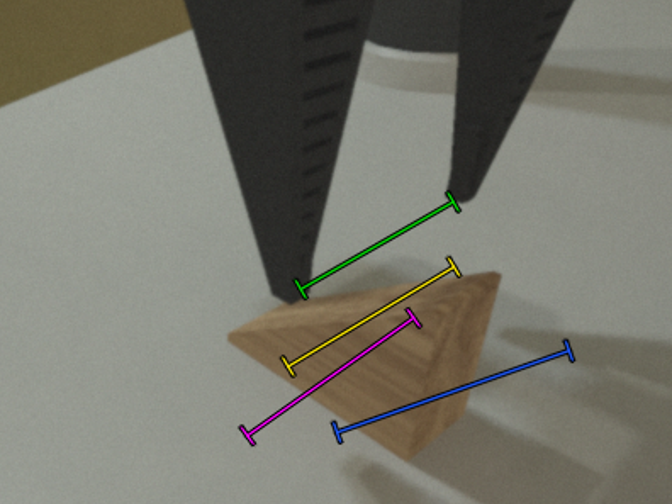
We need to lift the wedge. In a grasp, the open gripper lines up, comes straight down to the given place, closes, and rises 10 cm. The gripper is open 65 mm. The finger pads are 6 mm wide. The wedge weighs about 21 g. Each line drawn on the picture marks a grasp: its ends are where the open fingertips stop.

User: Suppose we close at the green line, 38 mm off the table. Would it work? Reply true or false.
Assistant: false
